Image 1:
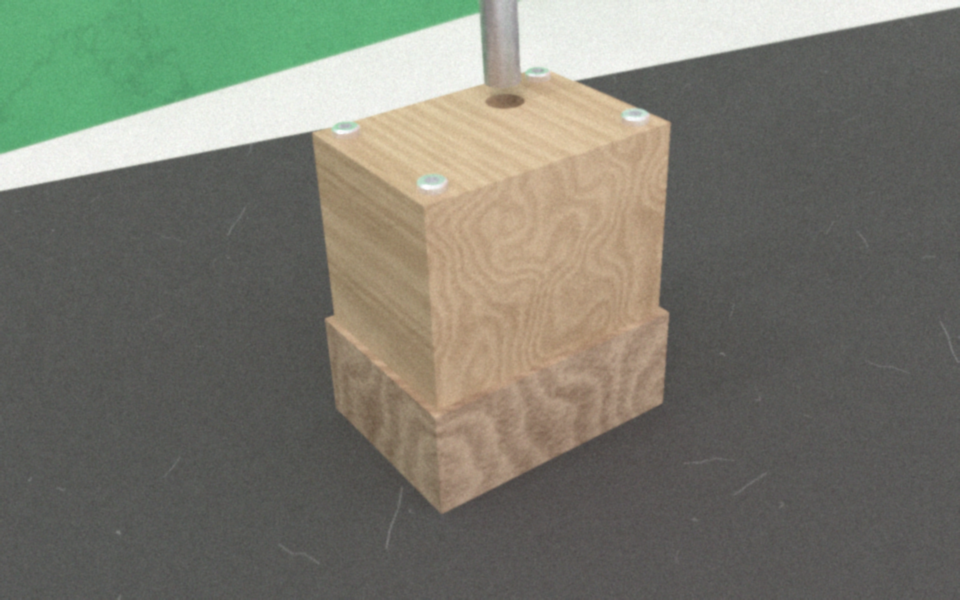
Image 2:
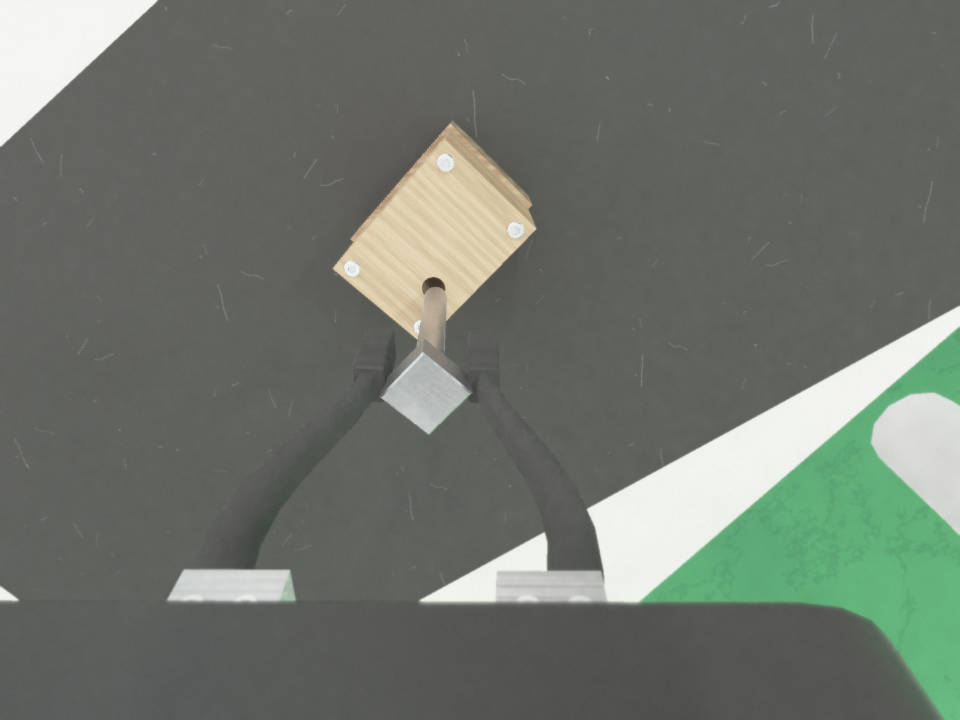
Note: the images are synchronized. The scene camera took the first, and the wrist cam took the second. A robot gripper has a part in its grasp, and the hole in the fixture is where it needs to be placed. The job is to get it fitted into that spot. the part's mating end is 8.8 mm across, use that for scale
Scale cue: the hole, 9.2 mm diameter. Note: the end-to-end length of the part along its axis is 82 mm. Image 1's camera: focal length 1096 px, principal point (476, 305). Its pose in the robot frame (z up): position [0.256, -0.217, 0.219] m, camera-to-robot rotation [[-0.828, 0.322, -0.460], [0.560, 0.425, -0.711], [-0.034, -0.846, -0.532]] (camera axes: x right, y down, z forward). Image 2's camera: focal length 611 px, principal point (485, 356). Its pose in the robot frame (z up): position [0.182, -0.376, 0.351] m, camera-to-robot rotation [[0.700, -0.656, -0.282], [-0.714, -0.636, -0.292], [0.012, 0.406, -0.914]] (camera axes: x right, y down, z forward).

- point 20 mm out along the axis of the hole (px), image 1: (503, 16)
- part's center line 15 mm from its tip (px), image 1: (499, 17)
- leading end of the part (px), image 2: (435, 297)
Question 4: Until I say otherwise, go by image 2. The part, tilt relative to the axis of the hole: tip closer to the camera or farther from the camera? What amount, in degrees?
farther, 1°
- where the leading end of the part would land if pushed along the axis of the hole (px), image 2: (436, 294)
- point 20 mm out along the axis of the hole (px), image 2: (430, 305)
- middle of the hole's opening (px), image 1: (505, 101)
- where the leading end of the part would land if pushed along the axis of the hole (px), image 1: (502, 97)
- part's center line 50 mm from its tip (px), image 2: (430, 348)
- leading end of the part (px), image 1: (502, 81)
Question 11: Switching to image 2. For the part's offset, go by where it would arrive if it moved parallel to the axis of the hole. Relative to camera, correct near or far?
Near
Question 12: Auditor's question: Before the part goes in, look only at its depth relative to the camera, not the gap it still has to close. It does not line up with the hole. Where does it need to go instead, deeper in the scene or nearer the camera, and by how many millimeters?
Nearer the camera, 2.2 mm
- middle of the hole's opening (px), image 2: (433, 288)
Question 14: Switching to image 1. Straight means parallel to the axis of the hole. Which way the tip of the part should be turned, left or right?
It should be turned to the left.
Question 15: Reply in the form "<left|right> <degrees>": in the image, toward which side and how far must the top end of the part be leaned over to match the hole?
right 2
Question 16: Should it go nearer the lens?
Yes
